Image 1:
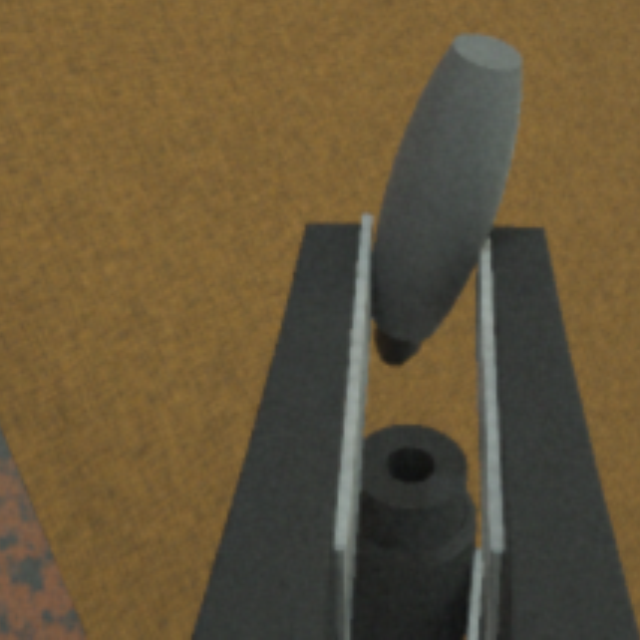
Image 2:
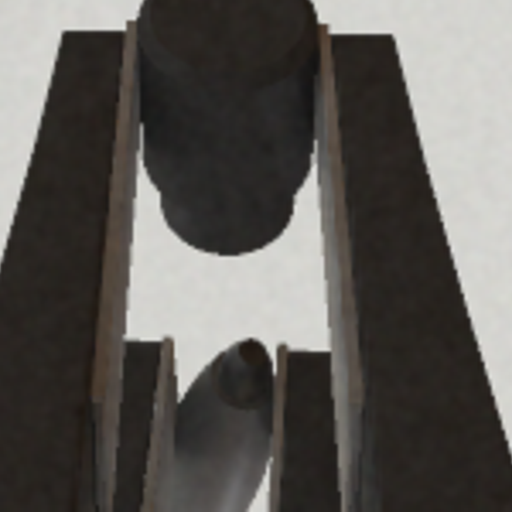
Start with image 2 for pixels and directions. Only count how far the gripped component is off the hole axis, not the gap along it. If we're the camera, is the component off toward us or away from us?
toward us
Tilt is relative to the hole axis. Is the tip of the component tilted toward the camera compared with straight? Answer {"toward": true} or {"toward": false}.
{"toward": true}
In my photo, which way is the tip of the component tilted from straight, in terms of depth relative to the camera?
Toward the camera
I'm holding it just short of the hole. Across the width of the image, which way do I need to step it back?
To the left.
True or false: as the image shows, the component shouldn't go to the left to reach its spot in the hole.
False
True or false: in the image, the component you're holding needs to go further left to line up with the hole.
True
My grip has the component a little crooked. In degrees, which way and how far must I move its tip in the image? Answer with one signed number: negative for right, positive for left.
11.2°
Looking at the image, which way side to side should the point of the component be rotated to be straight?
Left
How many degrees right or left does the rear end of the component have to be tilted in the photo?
11.2° right.
